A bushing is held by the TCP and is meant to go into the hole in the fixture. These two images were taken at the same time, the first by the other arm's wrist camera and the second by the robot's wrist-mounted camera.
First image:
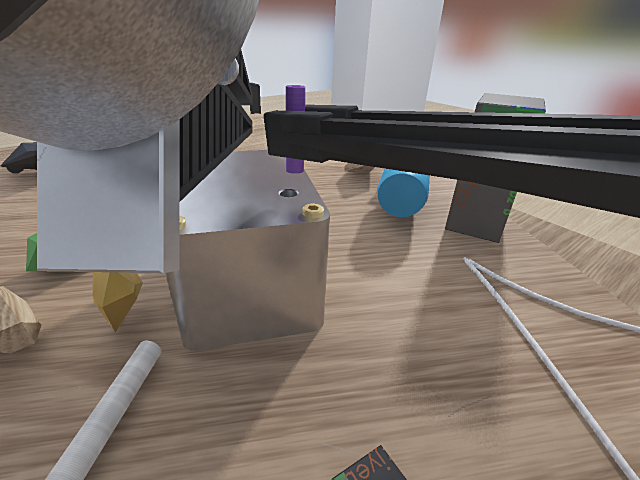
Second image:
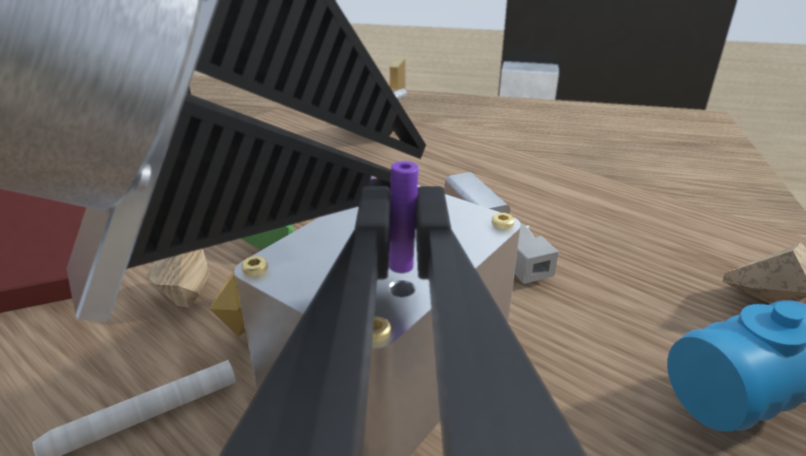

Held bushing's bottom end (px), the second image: (401, 266)
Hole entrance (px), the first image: (288, 192)
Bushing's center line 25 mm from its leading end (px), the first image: (295, 91)
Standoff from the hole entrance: 9.3 mm
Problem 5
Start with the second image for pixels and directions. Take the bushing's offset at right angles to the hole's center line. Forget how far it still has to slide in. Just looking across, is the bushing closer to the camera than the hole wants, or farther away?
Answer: closer
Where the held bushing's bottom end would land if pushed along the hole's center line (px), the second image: (401, 296)
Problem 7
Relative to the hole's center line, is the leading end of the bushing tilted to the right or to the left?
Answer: Left
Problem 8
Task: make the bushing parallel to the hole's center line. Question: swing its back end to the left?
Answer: Yes
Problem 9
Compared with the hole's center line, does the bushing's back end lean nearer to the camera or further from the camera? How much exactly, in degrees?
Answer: Further, 1°
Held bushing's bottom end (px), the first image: (294, 170)
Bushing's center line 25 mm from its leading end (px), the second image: (404, 172)
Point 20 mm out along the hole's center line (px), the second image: (402, 221)
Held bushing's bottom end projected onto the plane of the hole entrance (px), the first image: (294, 195)
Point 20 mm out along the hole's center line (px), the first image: (287, 137)
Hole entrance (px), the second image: (402, 288)
